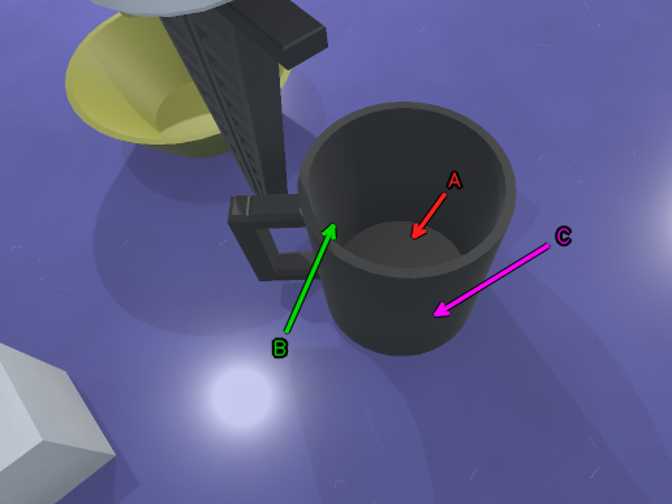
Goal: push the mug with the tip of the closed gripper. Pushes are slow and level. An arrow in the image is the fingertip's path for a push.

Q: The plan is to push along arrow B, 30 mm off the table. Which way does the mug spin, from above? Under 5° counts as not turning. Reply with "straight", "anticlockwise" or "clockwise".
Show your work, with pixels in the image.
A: The push goes from (286, 331) to (332, 226).
In the image, it goes mostly up.
The center of mass is at (388, 248). Projected to the push's height, it's at (388, 254).
The push's line passes left of the center of mass.
Pushing up, left of the center of mass, turns it clockwise.
Answer: clockwise
